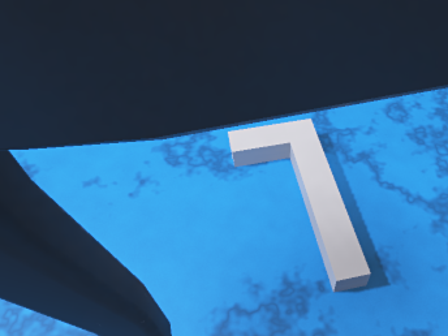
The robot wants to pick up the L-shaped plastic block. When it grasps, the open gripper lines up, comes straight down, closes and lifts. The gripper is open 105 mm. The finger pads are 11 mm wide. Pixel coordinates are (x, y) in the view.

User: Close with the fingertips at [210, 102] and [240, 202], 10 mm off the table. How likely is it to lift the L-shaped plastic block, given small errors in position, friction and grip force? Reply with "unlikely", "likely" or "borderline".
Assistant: unlikely
